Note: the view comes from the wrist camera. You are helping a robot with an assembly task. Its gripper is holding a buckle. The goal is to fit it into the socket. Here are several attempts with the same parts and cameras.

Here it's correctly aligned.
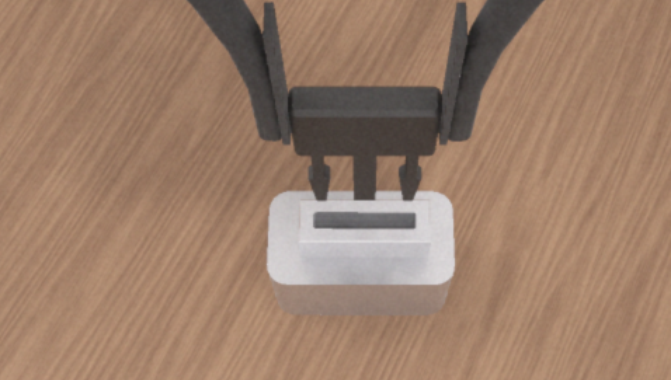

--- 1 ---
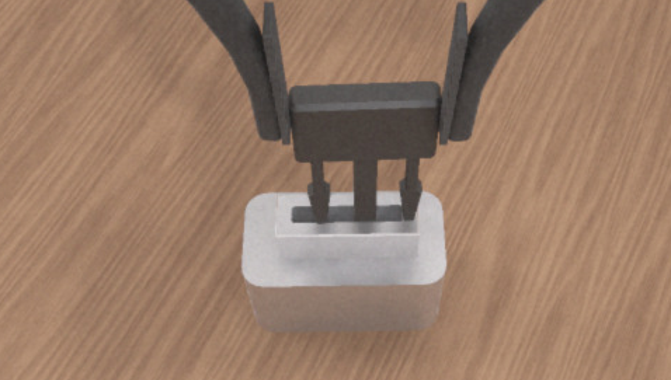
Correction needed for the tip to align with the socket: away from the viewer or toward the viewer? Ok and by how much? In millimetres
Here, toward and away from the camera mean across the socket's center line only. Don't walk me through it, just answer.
Away, 1 mm
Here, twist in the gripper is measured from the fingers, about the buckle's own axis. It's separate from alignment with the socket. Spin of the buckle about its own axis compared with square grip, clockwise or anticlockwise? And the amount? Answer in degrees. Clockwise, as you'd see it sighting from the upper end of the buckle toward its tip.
Anticlockwise, 3°
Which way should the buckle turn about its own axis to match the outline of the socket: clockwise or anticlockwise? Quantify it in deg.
Clockwise, 2°
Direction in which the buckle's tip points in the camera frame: [0.00, 0.48, 0.88]

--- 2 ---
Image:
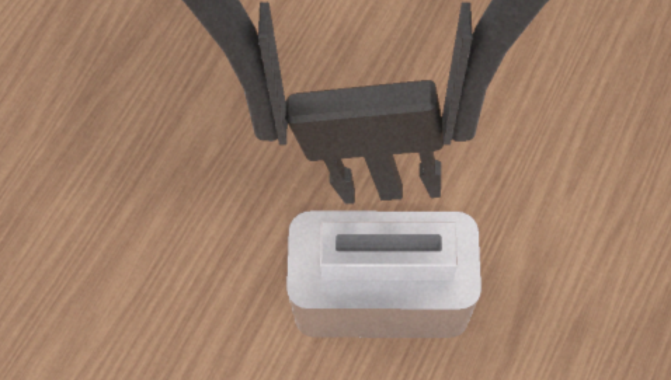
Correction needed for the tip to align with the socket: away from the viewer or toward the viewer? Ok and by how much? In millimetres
Toward, 8 mm
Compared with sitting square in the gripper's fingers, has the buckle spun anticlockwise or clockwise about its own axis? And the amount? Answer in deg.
Clockwise, 1°
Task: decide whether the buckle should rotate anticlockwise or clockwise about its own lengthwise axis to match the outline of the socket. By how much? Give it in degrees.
Anticlockwise, 1°
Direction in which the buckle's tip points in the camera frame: [0.20, 0.31, 0.93]

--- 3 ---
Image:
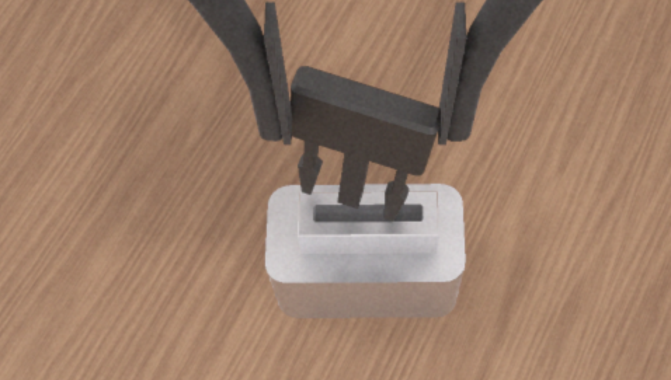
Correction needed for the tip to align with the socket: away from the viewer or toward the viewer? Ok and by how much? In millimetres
Toward, 2 mm
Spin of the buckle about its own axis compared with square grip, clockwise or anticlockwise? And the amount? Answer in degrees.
Clockwise, 16°
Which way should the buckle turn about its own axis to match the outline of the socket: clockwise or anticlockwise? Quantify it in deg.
Anticlockwise, 17°
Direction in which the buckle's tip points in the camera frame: [-0.10, 0.36, 0.93]

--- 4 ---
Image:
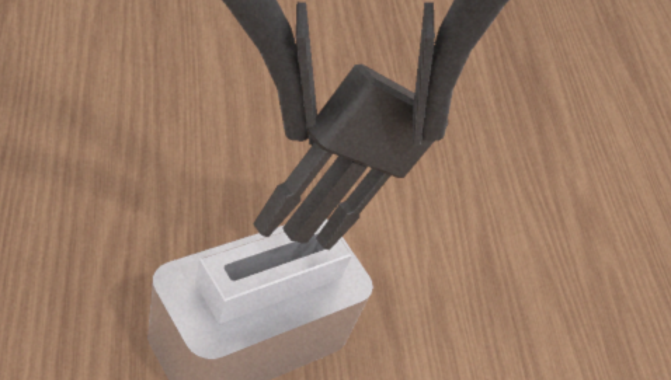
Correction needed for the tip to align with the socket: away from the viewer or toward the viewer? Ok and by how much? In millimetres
Away, 2 mm
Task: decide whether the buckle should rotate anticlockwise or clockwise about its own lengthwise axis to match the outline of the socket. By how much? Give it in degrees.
Anticlockwise, 3°
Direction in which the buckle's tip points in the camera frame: [-0.61, 0.69, 0.39]

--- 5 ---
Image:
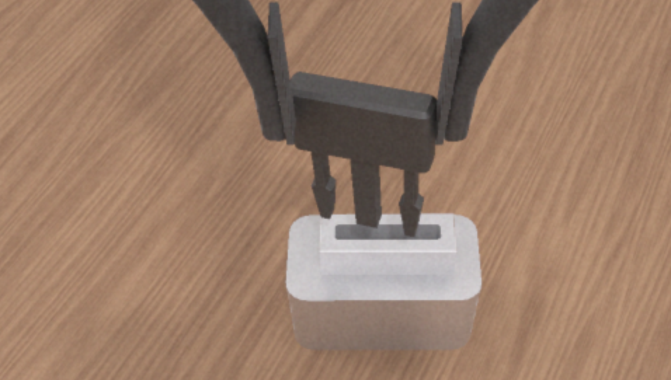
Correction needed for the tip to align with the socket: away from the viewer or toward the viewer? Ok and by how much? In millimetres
Away, 5 mm
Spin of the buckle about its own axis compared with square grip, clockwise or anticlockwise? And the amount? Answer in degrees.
Clockwise, 17°
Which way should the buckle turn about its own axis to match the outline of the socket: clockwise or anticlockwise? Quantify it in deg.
Anticlockwise, 17°
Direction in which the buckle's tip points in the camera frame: [0.05, 0.53, 0.85]

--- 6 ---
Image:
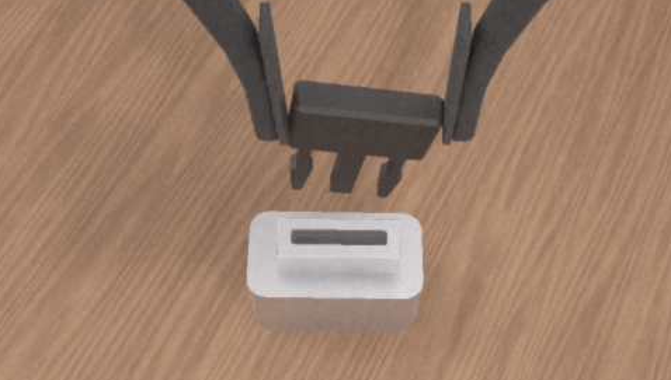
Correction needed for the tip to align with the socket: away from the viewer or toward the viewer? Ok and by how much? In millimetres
Away, 2 mm
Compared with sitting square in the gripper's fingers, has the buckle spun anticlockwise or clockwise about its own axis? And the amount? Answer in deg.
Clockwise, 1°
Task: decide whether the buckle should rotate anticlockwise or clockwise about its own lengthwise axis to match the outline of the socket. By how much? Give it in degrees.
0°
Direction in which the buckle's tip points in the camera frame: [-0.18, 0.25, 0.95]

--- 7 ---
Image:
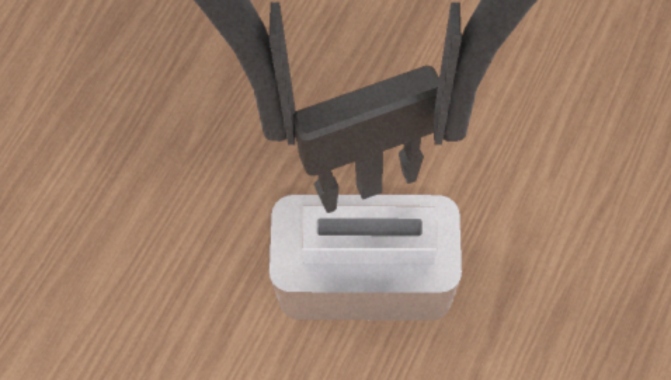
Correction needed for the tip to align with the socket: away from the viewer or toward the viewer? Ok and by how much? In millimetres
Toward, 5 mm
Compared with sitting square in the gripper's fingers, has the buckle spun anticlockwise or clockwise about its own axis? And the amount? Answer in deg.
Anticlockwise, 22°
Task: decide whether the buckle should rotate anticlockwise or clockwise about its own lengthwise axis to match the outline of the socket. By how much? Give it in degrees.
Clockwise, 22°
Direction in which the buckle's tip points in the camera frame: [0.01, 0.28, 0.96]
